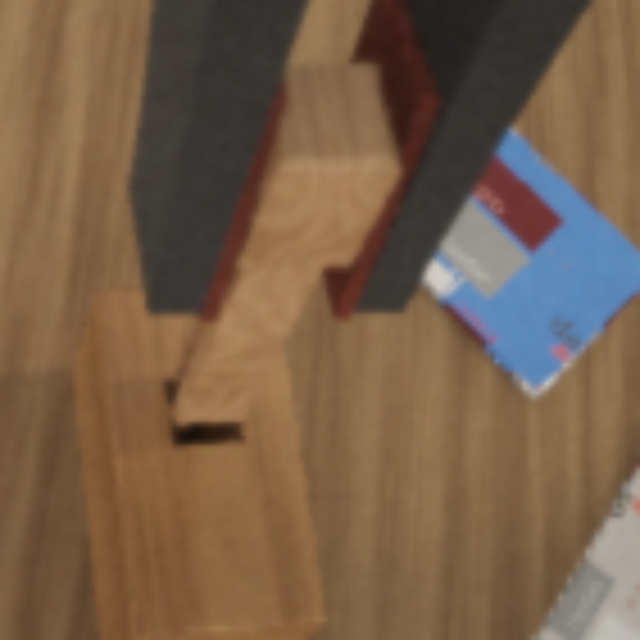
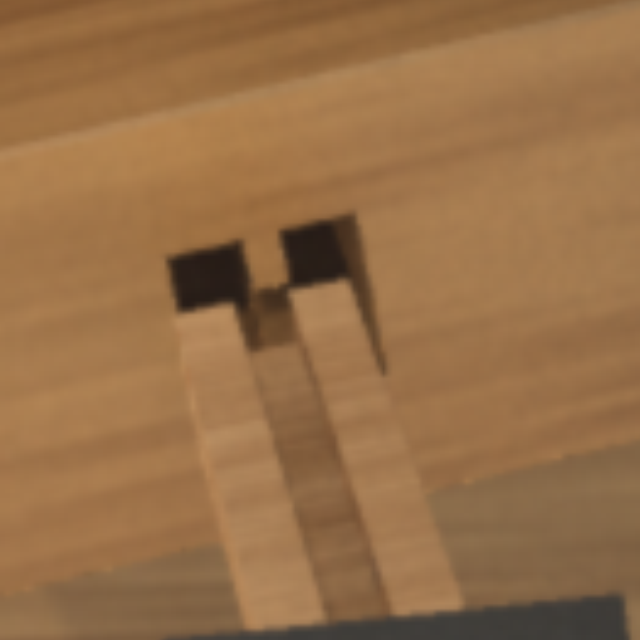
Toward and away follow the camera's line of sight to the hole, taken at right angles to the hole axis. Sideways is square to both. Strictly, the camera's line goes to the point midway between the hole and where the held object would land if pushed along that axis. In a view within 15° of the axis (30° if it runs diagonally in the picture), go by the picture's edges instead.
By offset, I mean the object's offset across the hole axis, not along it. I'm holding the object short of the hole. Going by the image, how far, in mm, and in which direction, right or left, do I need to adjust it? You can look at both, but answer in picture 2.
1 mm, right

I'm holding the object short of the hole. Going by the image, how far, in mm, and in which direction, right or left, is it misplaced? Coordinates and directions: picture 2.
1 mm, left

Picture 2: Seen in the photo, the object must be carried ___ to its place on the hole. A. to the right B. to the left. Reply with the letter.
A

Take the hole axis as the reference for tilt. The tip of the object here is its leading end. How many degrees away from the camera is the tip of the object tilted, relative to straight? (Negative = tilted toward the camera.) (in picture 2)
-2°
